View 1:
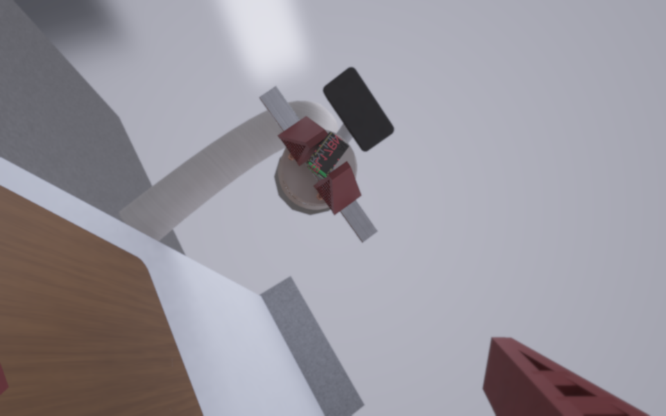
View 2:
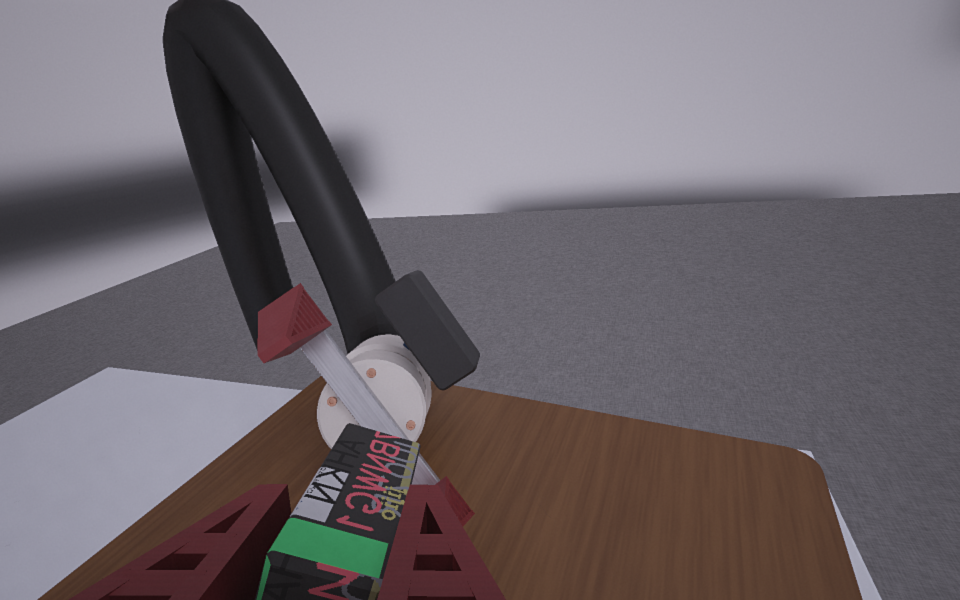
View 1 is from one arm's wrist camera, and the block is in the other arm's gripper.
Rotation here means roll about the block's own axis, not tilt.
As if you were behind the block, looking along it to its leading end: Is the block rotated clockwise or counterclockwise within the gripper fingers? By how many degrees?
18° clockwise
